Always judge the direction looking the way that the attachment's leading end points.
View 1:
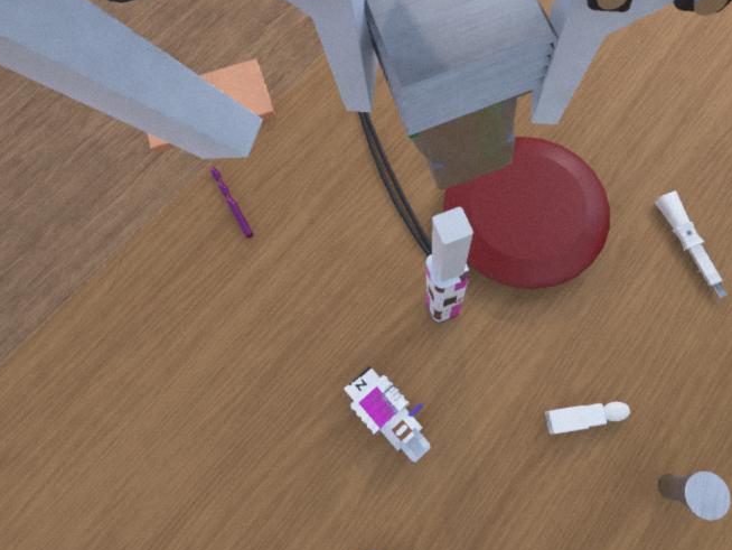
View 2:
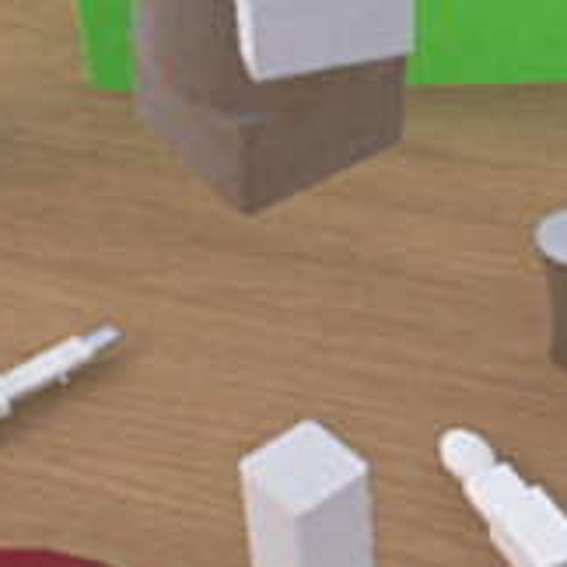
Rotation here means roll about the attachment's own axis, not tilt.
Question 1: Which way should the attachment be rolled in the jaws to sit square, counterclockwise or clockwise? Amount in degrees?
24° clockwise
